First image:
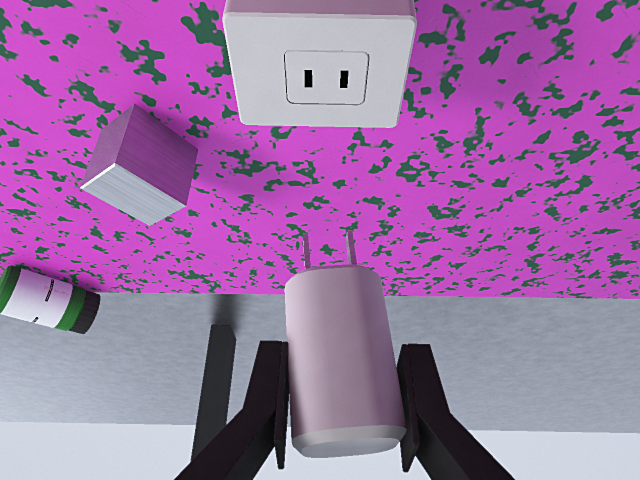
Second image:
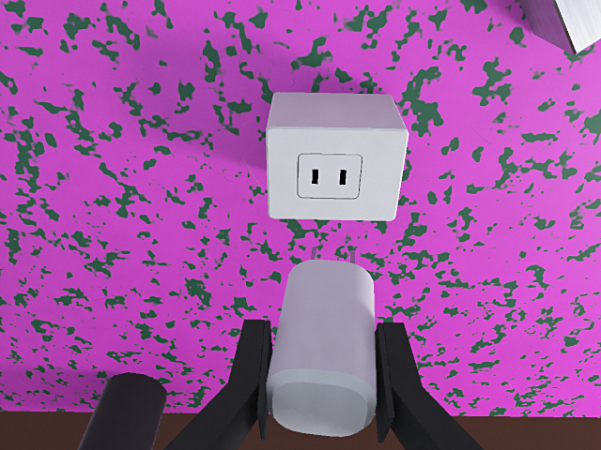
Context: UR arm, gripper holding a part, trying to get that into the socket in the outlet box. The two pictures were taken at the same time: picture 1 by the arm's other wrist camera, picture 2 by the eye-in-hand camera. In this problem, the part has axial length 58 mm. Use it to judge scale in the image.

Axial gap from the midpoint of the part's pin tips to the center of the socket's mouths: 64 mm
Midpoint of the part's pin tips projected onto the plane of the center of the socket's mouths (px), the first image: [329, 89]
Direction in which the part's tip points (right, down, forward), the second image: [0.12, -0.57, 0.81]
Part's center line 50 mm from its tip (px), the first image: [346, 413]
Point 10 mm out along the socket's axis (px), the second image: [329, 187]
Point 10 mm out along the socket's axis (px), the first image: [325, 98]
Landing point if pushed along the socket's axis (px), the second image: [326, 168]
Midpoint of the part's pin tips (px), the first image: [327, 236]

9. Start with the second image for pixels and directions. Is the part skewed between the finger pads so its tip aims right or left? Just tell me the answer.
Right

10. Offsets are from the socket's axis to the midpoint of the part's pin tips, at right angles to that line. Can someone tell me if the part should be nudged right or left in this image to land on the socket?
It should be nudged right.

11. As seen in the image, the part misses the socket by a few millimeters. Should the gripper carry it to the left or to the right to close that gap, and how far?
To the right, 1 mm
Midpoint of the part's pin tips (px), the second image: [333, 255]

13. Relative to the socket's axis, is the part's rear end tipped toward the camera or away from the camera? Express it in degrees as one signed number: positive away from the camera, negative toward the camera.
0.0
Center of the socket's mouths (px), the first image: [326, 79]
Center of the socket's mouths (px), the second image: [329, 177]

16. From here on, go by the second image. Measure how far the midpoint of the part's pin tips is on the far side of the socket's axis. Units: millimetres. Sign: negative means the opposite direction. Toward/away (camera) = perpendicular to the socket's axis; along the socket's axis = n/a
-5

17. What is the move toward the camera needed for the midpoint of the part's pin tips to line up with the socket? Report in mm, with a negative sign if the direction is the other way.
-5
